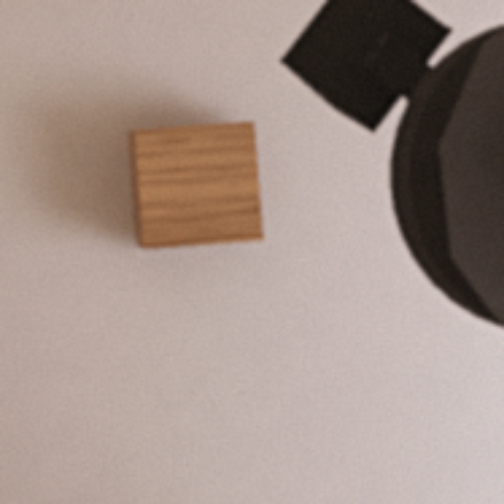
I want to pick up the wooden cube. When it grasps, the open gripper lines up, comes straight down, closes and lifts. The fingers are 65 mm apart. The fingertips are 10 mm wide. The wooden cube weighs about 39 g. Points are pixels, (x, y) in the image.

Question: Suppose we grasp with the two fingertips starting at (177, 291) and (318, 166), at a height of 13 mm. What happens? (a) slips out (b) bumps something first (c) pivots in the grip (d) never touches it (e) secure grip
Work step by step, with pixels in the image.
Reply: Way in: clear.
The fingers overlap it by 27 mm from their tips.
They meet a corner or a slope.
That's too steep for friction to hold.
Answer: a
